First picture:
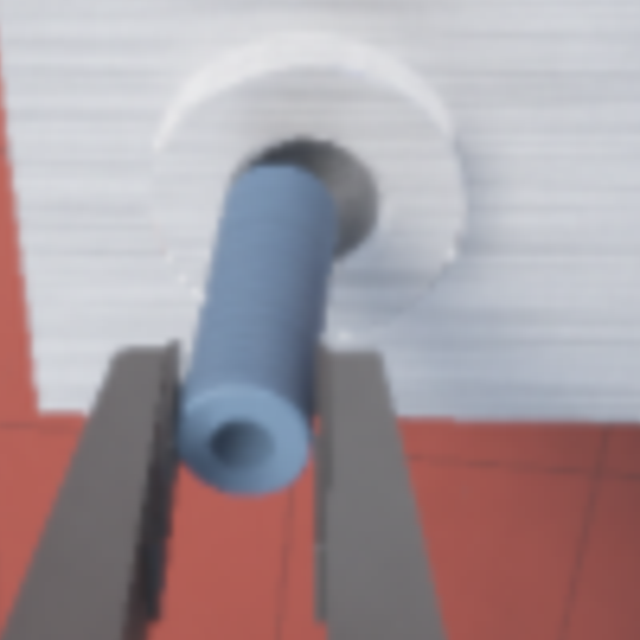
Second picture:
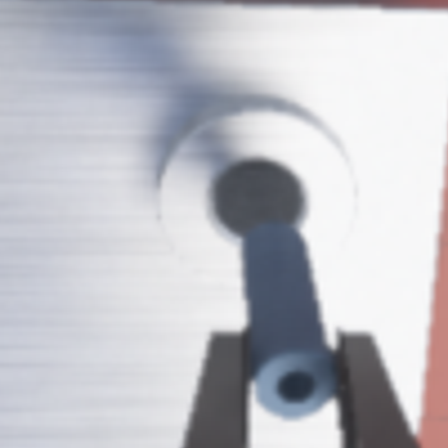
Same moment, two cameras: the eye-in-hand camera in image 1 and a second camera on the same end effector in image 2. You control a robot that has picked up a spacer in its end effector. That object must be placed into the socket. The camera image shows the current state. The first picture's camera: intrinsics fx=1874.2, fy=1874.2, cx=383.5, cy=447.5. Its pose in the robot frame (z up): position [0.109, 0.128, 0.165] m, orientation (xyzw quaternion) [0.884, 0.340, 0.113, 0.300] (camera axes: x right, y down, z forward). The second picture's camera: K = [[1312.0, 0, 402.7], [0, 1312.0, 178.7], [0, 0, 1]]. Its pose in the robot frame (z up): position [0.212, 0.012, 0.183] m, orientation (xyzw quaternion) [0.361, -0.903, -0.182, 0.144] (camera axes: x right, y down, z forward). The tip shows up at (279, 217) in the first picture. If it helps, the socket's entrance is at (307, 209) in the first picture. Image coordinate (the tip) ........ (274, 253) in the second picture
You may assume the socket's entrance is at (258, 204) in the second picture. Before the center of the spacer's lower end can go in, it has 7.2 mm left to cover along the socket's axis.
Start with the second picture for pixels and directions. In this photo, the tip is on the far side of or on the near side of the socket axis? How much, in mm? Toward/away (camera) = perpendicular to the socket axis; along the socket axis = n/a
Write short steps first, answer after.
The second picture: tip at (274, 253), socket at (258, 204)
The first picture: tip at (279, 217), socket at (307, 209)
Let g be the gap along the axis, d the offset away from the second picture's camera, and s the offset to the right in the second picture
s ≈ 1.6 mm
In the second picture it looks 6.4 mm out along the axis: 0.45 g + 0.89 d - 0.01 s = 6.4
In the first picture it looks 0.8 mm out along the axis: 0.5 g - 0.85 d + 0.14 s = 0.8
Solving: g = 7.2 mm, d = 3.6 mm
So: far side, 3.6 mm
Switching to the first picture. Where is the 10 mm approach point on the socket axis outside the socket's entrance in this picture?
(303, 274)
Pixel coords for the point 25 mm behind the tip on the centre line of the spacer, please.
(248, 405)
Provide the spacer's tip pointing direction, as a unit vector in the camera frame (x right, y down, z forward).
[0.04, -0.61, 0.79]
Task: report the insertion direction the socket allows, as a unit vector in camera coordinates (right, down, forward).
[0.00, -0.61, 0.79]
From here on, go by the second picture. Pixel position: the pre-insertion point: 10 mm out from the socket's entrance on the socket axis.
(260, 240)
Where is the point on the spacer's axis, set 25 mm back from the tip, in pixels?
(292, 364)
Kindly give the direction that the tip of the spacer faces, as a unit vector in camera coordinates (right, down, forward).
[-0.16, -0.43, 0.89]
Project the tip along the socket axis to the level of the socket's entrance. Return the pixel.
(272, 227)
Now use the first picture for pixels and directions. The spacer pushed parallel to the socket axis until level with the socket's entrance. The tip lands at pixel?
(283, 172)
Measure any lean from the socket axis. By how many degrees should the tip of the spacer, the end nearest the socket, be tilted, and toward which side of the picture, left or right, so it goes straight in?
2° to the left
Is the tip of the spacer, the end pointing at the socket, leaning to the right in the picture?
Yes
